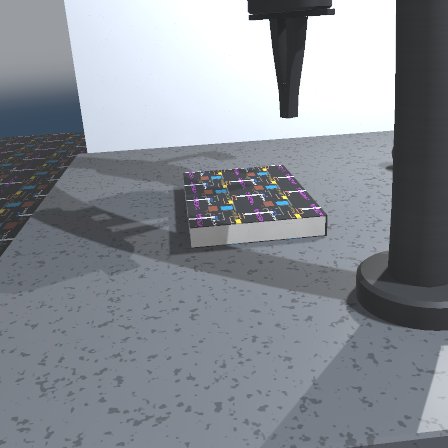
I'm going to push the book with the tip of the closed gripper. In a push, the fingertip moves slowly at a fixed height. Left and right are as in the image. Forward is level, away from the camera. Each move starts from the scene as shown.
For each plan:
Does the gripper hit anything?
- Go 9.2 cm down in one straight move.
Yes.
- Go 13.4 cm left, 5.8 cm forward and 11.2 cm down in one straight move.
Yes.
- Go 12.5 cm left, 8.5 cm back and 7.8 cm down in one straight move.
Yes.
